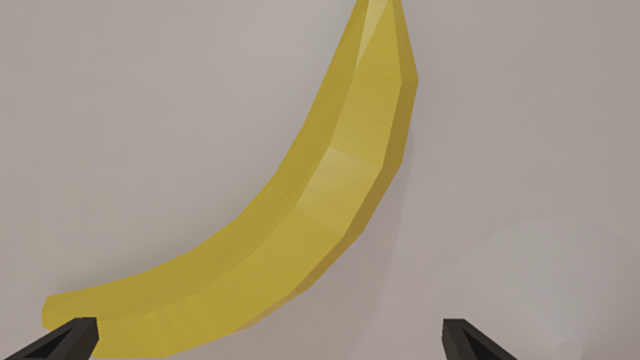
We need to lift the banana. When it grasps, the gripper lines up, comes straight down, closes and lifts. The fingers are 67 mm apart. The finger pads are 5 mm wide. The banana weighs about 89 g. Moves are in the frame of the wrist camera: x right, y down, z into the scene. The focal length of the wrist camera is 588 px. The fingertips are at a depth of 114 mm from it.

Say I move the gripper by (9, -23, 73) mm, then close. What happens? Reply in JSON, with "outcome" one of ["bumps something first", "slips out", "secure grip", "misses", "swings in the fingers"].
{"outcome": "secure grip"}
